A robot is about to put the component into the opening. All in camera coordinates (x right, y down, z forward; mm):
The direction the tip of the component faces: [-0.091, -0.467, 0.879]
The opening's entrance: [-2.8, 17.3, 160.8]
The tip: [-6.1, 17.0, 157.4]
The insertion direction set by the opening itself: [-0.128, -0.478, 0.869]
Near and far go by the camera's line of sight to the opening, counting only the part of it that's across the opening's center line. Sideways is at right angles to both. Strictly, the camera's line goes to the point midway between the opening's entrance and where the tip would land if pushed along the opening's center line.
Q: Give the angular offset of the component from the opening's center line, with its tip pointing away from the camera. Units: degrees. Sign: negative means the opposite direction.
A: 1

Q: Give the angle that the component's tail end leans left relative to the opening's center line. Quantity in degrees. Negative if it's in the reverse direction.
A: 2

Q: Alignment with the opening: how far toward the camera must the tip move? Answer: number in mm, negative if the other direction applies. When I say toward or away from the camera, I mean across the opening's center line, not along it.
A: -2

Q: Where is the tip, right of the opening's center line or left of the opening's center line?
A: Left
